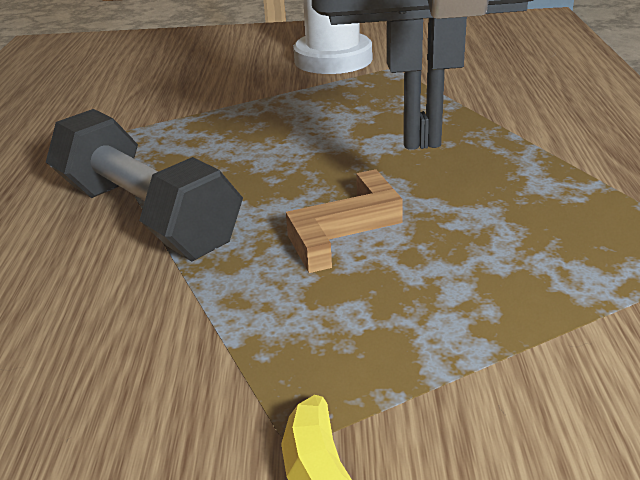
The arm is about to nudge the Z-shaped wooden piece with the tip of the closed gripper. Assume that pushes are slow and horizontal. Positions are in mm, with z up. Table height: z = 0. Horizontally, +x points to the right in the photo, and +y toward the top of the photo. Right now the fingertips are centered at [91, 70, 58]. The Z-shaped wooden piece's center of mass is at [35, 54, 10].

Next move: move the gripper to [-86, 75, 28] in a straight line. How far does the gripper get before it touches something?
About 136 mm
